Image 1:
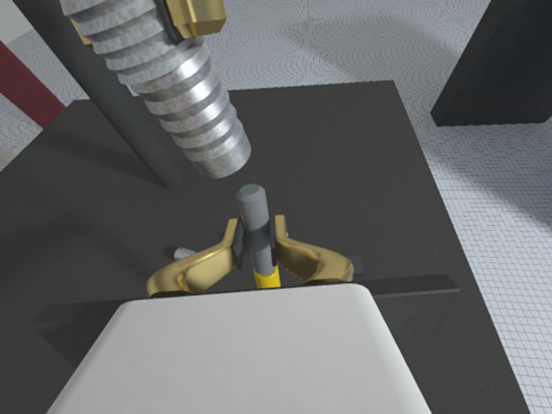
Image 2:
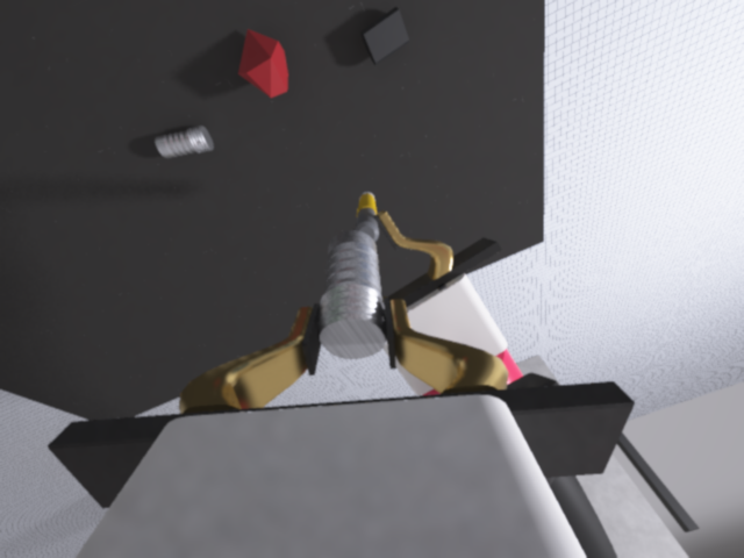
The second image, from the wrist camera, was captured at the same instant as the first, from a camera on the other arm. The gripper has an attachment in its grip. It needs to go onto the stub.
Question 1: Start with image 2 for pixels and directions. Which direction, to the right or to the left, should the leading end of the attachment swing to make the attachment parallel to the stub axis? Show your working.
Leading end at [352, 250]
30 mm back along its center line: [352, 298]
If it were straight, that would be at [348, 273]
The difference has a component of 3.2 px to the right
At about 2.69 px/mm, that's 3.2 / 2.69 = 1.2 mm
Its tail end leans asin(1.2 / 30) = 2° that way, so its leading end points to the left
=> right

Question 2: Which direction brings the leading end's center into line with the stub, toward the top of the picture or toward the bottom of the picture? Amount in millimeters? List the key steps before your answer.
Leading end at [352, 250], stub at [366, 234]
Gap along the axis ≈ 15.2 mm
Pushed straight on, it lands at [353, 241]
Its miss has a component of 6.8 px toward the bottom of the picture
Scale that way ≈ 1.94 px/mm
Offset = 6.8 / 1.94 = 3.5 mm
=> up, 3.5 mm

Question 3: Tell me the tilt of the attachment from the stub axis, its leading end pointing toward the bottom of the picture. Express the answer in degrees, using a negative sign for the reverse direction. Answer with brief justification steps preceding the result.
Leading end at [352, 250]
30 mm back along its center line: [352, 298]
If it were straight, that would be at [348, 273]
The difference has a component of 27.0 px toward the bottom of the picture
At about 2.46 px/mm, that's 27.0 / 2.46 = 11.0 mm
Its tail end leans asin(11.0 / 30) = 22° that way, so its leading end points toward the top of the picture
=> -22
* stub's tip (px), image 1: [249, 189]
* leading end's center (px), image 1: [224, 156]
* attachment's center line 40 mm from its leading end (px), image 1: [148, 32]
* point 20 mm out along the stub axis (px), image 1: [240, 142]
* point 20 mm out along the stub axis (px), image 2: [366, 245]
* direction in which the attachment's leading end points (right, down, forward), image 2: [-0.05, -0.69, 0.72]
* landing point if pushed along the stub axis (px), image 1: [232, 190]
